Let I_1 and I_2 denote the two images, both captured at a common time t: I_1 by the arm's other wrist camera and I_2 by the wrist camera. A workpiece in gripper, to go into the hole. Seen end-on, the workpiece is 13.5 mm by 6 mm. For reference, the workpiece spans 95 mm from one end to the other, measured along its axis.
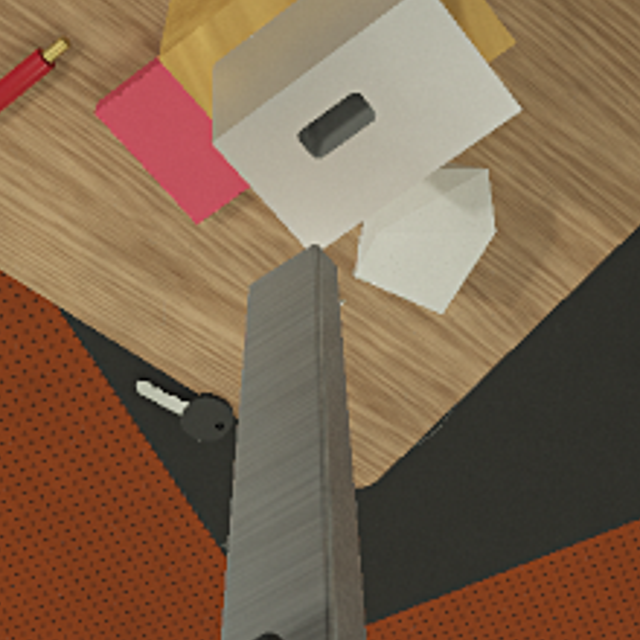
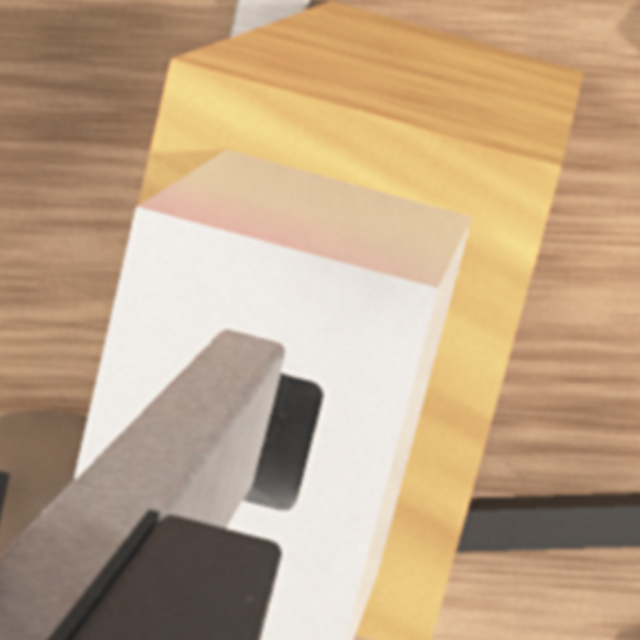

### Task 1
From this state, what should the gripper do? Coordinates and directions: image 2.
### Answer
Tilt the workpiece's rear end 3° to the left and 4° toward the bottom of the picture, pivoting on its tip. Move the workpiece 3.8 mm to the left and 13.8 mm toward the bottom of the picture. Then push it straight in.
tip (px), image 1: (292, 278)
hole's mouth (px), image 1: (336, 126)
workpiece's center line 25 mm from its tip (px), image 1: (292, 394)
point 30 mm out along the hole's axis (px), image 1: (360, 203)
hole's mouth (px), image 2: (276, 441)
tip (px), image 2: (234, 410)
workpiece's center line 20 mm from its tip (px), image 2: (191, 468)
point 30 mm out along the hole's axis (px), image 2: (214, 538)
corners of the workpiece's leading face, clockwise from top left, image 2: (218, 326), (288, 344), (249, 494), (180, 477)
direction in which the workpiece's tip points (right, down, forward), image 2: [-0.07, -0.14, 0.99]
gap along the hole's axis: 36.7 mm
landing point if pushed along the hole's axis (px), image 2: (307, 314)
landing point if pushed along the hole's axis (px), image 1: (277, 169)

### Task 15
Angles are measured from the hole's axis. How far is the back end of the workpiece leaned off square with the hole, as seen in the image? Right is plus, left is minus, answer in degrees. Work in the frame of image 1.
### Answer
-5°

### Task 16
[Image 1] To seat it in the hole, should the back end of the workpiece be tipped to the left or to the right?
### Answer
right

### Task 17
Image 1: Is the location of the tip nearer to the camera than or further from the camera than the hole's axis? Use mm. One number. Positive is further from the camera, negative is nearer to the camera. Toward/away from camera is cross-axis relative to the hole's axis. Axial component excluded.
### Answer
+6.4
